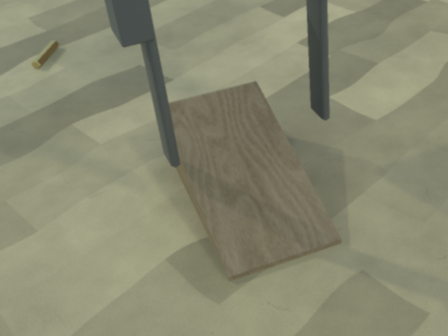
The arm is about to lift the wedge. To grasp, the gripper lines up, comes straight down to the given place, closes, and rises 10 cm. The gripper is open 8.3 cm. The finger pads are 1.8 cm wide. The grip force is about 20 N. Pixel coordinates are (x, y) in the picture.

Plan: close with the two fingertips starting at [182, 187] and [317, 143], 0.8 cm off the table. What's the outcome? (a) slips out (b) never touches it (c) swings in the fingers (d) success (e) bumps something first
d
